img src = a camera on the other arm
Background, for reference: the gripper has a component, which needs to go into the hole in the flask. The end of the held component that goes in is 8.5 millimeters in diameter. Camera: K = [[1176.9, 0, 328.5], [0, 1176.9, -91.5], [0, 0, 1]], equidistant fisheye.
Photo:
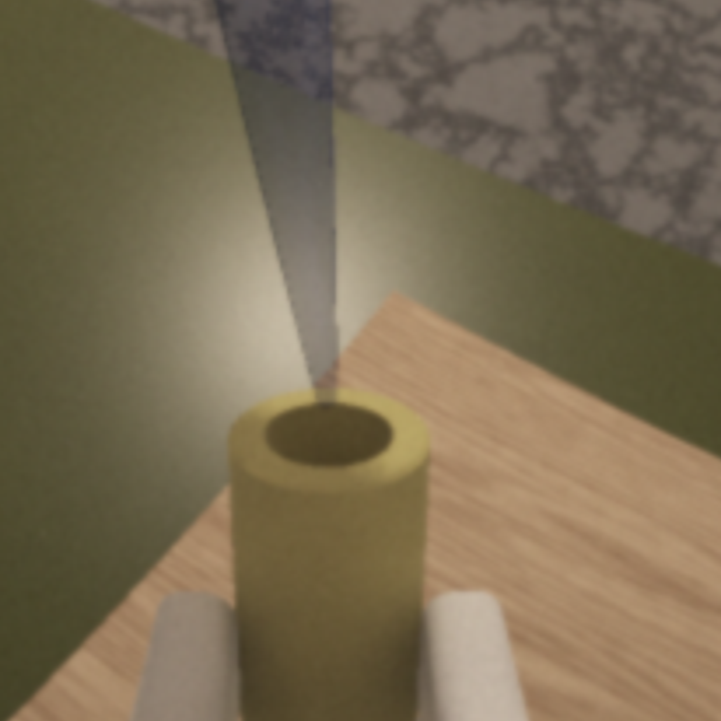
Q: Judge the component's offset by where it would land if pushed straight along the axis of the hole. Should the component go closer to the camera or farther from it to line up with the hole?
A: Closer

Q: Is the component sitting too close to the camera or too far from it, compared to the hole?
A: Too far

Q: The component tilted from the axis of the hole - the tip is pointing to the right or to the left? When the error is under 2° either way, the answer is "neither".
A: right

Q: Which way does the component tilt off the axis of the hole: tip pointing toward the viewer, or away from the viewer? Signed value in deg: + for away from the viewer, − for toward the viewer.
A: 6

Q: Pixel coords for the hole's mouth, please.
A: x=328, y=433

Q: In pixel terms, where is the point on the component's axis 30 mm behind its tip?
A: x=278, y=41

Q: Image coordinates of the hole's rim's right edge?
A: x=394, y=432

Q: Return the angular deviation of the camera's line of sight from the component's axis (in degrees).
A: 55°

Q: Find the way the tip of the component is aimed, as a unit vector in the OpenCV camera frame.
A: [0.11, 0.97, 0.20]

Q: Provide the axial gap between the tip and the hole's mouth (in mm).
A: 1 mm

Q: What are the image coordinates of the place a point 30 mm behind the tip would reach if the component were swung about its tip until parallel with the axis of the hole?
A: x=327, y=27

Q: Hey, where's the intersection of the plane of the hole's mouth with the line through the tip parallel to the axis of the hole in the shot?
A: x=327, y=413
